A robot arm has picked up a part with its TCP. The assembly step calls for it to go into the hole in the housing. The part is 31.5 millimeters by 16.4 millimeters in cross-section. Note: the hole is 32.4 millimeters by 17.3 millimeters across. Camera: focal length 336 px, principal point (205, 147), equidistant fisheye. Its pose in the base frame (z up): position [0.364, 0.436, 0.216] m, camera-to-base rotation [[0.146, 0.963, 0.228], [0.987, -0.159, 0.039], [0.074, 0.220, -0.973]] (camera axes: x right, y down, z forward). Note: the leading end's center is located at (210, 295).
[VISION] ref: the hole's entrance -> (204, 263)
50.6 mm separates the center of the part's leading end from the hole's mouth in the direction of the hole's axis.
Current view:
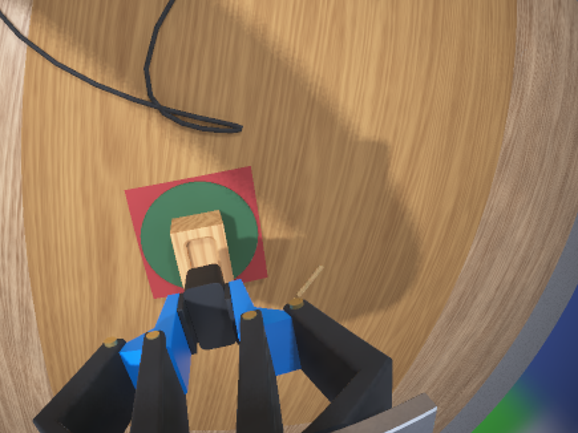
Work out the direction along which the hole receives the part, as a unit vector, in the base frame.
[0.10, 0.00, -0.99]
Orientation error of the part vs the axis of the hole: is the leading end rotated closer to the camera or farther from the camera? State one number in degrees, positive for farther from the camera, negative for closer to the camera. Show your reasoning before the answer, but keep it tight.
If it were straight, the part would be seen about 32° from end-on
It's seen about 25° from end-on
Its tail end leans 32 - 25 = 7° closer to the camera, so its leading end points farther from the camera
So: 7
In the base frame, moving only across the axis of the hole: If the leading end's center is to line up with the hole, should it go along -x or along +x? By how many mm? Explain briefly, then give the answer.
Move right ≈ -1.3 mm, along [0.05, 1.00, 0.01]
Move farther from the camera ≈ 8.0 mm, along [0.99, -0.05, 0.10]
x: -1.3 × 0.05 + 8.0 × 0.99 = 7.9 mm
So: +x, 7.9 mm
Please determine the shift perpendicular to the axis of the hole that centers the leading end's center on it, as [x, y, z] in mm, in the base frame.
[7.9, -1.7, 0.8]
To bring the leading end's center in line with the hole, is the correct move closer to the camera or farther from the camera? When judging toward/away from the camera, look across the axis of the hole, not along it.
Farther
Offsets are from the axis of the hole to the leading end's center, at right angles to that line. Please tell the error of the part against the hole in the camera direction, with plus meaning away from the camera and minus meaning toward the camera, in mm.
-8.0 mm
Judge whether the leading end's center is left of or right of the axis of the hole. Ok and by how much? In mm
Right, 1.3 mm
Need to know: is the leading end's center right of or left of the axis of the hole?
Right
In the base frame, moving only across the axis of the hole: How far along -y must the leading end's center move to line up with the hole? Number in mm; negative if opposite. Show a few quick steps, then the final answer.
Move right ≈ -1.3 mm, along [0.05, 1.00, 0.01]
Move farther from the camera ≈ 8.0 mm, along [0.99, -0.05, 0.10]
y: -1.3 × 1.0 + 8.0 × -0.05 = -1.7 mm
So: 1.7
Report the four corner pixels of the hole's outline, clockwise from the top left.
(185, 243), (213, 237), (222, 282), (195, 287)
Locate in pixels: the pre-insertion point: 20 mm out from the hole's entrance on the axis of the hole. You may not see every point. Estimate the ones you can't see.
(205, 279)
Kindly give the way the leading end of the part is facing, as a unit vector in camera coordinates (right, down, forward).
[0.00, 0.00, 1.00]
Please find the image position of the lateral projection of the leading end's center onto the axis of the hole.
(209, 308)
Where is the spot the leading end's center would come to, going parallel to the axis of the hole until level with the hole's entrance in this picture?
(204, 252)
